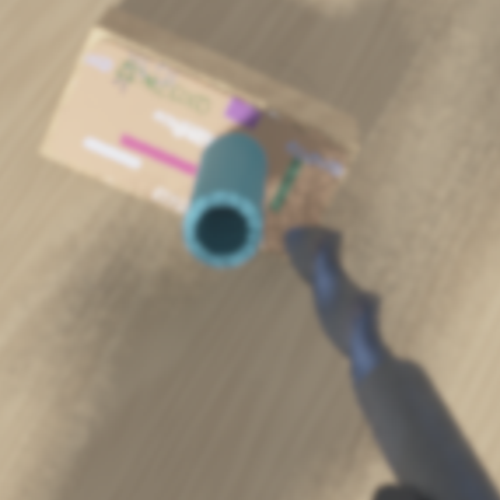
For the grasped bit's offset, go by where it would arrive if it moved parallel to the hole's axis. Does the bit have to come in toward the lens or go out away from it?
out

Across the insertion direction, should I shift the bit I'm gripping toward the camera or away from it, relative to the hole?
I should shift it away from the camera.

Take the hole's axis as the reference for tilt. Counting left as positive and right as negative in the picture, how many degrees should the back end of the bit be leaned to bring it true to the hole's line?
11°

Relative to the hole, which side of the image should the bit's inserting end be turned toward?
Right

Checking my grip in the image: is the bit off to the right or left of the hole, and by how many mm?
Right, 19 mm

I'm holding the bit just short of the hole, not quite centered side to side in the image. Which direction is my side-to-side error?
Rightward.
